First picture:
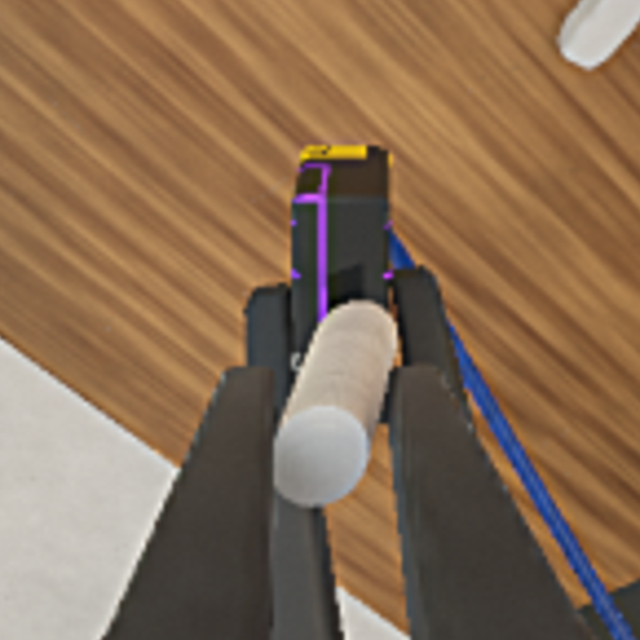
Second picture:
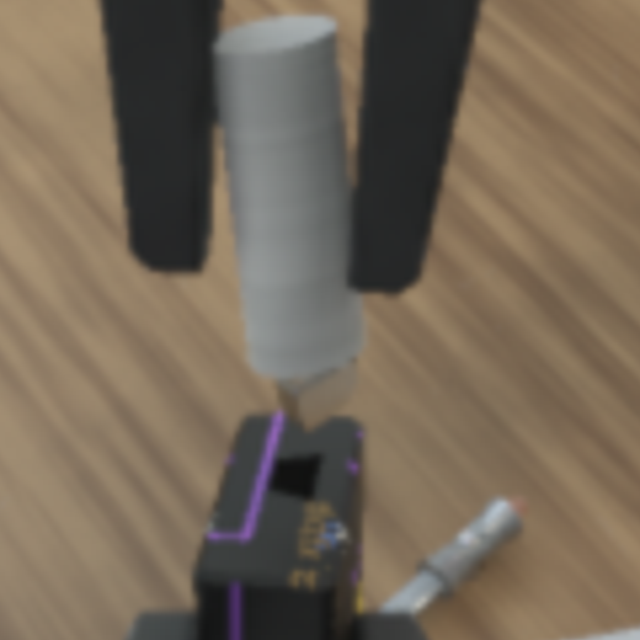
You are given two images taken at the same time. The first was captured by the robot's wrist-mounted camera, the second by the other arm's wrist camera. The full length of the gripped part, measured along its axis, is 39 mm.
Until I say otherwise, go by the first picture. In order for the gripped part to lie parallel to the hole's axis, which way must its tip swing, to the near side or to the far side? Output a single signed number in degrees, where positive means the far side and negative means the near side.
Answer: -0.3
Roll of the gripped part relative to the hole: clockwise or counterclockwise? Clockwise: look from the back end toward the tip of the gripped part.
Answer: clockwise
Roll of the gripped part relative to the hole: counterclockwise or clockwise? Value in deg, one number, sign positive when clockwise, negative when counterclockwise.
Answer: 31.7
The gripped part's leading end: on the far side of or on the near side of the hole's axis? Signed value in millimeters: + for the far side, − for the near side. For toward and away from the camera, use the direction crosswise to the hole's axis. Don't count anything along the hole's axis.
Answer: 1
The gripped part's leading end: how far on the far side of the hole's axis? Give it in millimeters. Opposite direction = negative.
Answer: 1
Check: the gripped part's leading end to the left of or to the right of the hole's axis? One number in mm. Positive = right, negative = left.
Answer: 2
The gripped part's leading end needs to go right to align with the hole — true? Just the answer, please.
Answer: no
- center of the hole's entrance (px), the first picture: (345,296)
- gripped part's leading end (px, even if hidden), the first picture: (360,324)
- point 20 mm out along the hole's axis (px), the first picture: (341,355)
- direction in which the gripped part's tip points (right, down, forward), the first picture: [0.16, -0.26, 0.95]
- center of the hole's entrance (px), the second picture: (294,475)
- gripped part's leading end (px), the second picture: (315,416)
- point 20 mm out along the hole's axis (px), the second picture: (293,296)
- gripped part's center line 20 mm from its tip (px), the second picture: (294,229)
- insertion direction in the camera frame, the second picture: [0.01, 0.90, 0.45]
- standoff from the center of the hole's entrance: 7 mm
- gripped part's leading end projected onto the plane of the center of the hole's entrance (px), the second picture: (315,481)
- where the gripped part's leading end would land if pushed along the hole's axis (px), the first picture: (361,303)
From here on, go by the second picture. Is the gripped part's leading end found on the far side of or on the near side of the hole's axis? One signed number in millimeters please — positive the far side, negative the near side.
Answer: -1
